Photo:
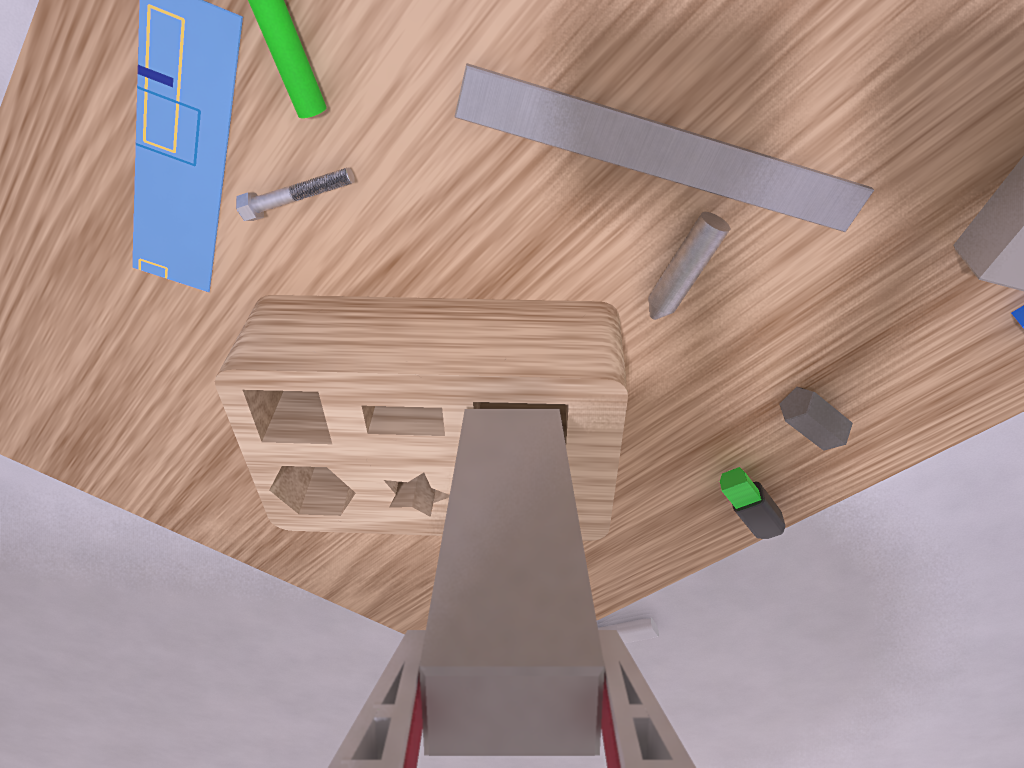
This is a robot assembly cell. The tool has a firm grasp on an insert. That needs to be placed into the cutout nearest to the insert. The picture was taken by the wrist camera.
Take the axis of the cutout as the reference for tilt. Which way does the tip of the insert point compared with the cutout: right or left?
Left

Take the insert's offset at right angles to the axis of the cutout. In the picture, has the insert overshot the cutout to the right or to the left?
It has overshot to the left.

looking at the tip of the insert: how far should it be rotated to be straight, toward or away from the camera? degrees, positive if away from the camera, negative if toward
-23°

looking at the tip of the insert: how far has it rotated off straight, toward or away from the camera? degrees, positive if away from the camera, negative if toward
+23°

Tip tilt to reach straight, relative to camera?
23° toward the camera.
